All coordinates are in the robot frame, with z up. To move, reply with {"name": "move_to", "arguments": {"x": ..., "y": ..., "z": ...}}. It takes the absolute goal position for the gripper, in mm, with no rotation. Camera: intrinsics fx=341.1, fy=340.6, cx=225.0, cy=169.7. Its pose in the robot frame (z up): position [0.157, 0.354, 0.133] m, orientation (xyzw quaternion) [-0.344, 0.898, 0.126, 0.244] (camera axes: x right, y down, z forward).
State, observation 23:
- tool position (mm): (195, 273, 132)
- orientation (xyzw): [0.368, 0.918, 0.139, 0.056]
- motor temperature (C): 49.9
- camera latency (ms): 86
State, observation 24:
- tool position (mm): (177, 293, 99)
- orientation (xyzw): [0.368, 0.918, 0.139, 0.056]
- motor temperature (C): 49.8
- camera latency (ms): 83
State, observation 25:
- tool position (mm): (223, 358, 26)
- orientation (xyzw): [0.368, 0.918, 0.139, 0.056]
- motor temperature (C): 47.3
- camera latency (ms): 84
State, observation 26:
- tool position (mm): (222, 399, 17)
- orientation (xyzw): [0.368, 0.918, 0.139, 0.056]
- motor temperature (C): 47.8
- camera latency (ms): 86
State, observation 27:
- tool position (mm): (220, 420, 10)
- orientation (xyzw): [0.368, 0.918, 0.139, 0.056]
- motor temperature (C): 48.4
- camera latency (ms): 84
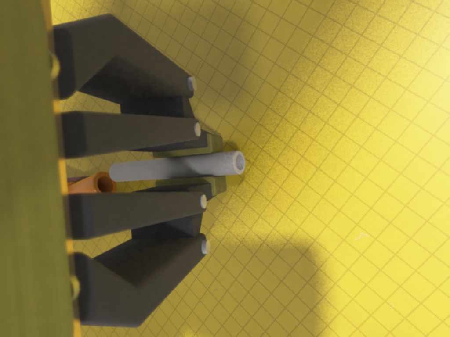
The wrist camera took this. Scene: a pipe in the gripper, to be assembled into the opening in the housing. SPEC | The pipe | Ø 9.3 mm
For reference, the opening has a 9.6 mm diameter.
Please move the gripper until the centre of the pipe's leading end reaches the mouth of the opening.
{"name": "move_to", "arguments": {"x": 222, "y": 430, "z": 10}}
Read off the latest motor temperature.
48.4 C
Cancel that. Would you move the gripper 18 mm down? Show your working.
Now at (220, 420, 10)
Move by (0, 0, -18)
x: 220 + 0 = 220
y: 420 + 0 = 420
z: 10 - 18 = -8
So: {"name": "move_to", "arguments": {"x": 220, "y": 420, "z": -8}}
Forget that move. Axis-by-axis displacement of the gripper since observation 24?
(43, 127, -89)
